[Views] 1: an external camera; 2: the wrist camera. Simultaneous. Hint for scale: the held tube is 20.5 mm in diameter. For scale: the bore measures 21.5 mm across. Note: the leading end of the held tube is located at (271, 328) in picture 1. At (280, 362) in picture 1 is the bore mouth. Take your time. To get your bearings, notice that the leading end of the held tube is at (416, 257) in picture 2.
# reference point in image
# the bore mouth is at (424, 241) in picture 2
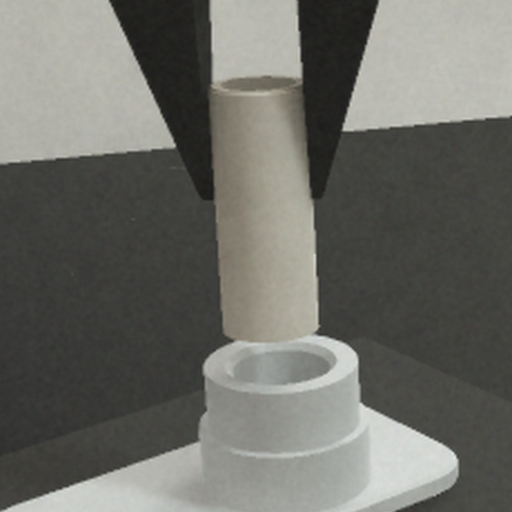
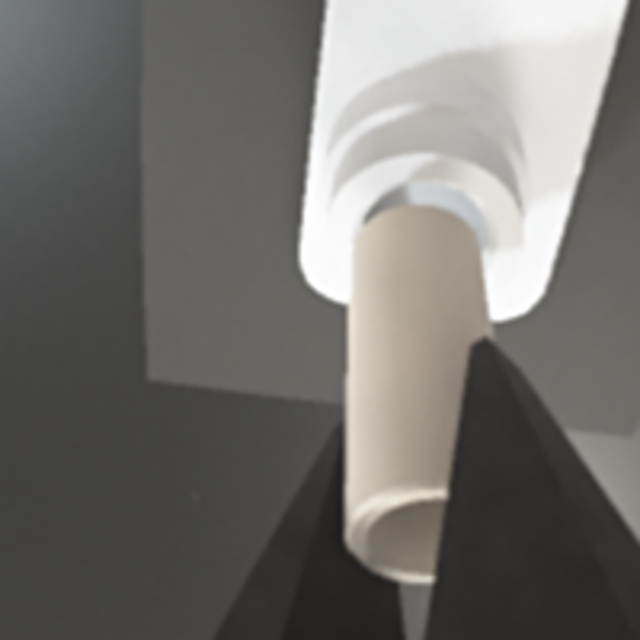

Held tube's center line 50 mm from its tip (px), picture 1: (258, 97)
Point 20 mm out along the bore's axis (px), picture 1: (276, 276)
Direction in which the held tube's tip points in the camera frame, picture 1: [0.03, 0.95, 0.32]
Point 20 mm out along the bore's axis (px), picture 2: (423, 317)
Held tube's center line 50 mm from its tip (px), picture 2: (432, 519)
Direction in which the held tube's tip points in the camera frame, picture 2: [-0.04, -0.69, 0.72]
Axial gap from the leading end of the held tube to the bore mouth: 10 mm
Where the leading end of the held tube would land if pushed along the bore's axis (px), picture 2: (416, 224)
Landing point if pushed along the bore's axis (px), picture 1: (273, 368)
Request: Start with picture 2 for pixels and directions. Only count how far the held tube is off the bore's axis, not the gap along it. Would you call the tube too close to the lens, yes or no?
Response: Yes
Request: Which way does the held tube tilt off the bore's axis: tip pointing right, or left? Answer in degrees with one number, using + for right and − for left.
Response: -3
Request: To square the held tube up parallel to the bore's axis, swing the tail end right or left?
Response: Left
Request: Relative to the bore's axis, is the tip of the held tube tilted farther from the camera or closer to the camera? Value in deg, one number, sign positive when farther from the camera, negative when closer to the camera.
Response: -3
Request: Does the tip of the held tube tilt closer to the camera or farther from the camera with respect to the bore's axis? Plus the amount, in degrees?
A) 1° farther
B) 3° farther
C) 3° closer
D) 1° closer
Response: C
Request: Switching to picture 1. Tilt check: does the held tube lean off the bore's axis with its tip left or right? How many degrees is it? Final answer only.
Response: 0°
